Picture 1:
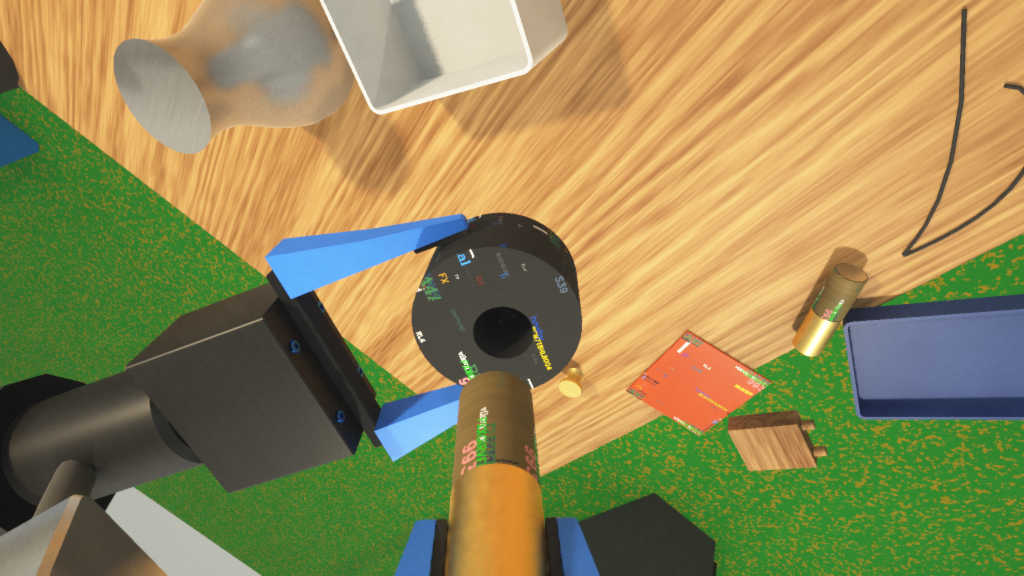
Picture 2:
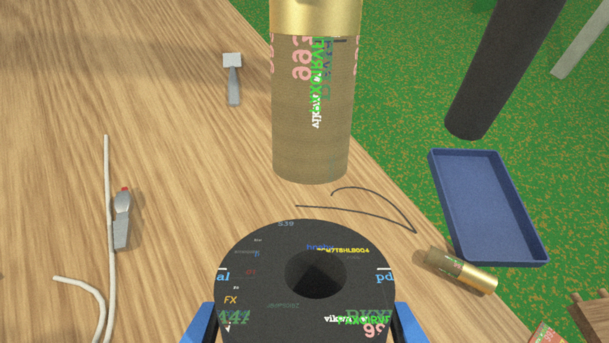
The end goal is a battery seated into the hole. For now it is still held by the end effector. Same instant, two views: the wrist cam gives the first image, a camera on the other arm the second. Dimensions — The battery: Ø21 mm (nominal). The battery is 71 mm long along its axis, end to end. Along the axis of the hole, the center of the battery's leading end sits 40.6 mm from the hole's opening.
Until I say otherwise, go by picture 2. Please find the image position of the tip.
(309, 167)

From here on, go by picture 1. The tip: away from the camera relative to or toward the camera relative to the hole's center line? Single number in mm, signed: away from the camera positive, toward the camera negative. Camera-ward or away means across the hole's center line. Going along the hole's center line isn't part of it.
-2.7

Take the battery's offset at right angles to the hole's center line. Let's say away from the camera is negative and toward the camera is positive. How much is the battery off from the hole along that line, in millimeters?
+2.7 mm

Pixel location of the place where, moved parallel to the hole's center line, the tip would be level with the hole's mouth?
(504, 326)

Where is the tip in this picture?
(495, 400)

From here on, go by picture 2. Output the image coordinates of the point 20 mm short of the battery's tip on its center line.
(312, 97)

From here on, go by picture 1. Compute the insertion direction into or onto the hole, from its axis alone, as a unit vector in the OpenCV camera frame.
[0.05, -0.46, 0.89]

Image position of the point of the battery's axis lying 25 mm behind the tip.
(496, 464)

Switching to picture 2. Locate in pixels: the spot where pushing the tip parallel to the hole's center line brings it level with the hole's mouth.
(308, 268)

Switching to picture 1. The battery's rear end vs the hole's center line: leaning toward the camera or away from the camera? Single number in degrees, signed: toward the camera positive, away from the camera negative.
1

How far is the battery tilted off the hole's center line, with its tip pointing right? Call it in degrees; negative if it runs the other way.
-5

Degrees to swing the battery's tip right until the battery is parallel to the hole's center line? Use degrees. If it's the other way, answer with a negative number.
5

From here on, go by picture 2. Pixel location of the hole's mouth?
(315, 272)

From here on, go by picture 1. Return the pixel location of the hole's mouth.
(503, 333)
